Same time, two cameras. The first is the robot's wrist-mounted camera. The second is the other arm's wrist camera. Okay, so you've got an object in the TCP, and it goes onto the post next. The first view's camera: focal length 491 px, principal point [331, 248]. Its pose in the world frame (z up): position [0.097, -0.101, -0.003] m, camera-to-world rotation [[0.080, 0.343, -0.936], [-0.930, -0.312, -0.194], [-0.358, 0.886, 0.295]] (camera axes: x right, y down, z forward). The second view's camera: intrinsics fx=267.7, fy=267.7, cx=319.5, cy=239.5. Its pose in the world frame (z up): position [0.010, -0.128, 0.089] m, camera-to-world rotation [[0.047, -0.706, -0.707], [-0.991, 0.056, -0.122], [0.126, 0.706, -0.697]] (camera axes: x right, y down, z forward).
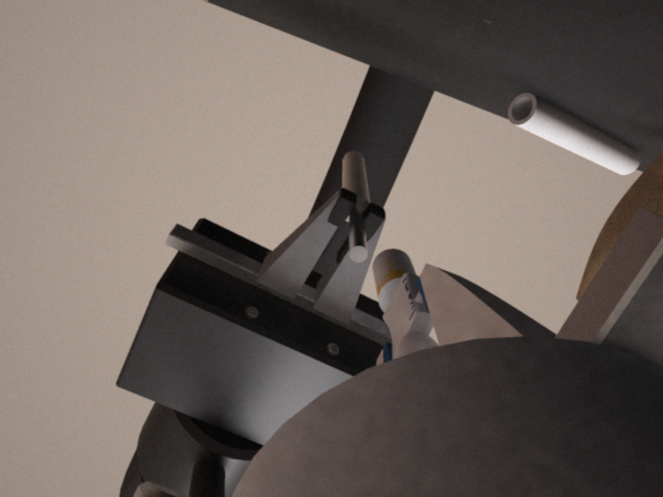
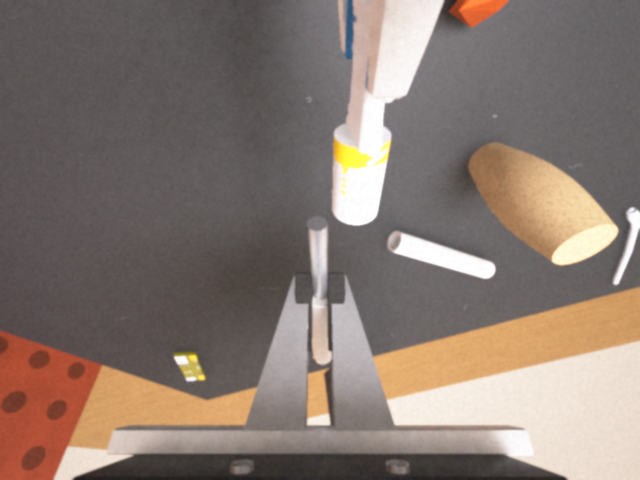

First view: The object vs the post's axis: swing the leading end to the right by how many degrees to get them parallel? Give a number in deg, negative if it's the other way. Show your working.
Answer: Leading end at [391, 266]
30 mm back along its center line: [406, 317]
If it were straight, that would be at [402, 322]
The difference has a component of 4.5 px to the right
At about 4.34 px/mm, that's 4.5 / 4.34 = 1.0 mm
Its tail end leans asin(1.0 / 30) = 2° that way, so its leading end points to the left
So: 2

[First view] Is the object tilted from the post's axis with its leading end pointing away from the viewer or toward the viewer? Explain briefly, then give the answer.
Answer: If it were straight, the object would be seen about 26° from end-on
It's seen about 24° from end-on
Its tail end leans 26 - 24 = 2° toward the viewer, so its leading end points away from the viewer
So: Away

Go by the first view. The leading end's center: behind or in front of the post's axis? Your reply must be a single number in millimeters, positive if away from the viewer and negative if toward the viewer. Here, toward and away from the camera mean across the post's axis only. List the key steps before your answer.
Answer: The first view: leading end at [391, 266], post at [358, 254]
The second view: leading end at [354, 209], post at [317, 223]
Let g be the gap along the axis, d the offset away from the first view's camera, and s the offset to the right in the first view
s ≈ 9.1 mm
In the first view it looks 4.1 mm out along the axis: 0.41 g + 0.91 d - 0.07 s = 4.1
In the second view it looks 3.1 mm out along the axis: 0.68 g - 0.6 d + 0.42 s = 3.1
Solving: g = 2.5 mm, d = 4.1 mm
So: 4.1

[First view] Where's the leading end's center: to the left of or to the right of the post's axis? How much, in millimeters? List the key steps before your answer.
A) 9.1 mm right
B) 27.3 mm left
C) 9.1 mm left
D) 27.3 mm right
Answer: Leading end at [391, 266], post at [358, 254]
Gap along the axis ≈ 2.6 mm
Pushed straight on, it lands at [391, 262]
Its miss has a component of 31.1 px to the right
Scale that way ≈ 3.43 px/mm
Offset = 31.1 / 3.43 = 9.1 mm
So: A
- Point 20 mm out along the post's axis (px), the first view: [360, 286]
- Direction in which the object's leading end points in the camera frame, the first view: [0.00, -0.36, 0.93]
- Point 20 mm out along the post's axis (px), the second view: [314, 156]
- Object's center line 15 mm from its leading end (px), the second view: [359, 157]
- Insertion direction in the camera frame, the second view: [0.02, 0.63, 0.78]
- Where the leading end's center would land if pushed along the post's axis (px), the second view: [353, 216]

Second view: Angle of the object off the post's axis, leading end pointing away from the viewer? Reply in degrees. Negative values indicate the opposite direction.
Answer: -3

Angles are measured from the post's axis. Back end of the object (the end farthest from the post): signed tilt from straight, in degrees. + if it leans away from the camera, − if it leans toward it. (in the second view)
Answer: 3°
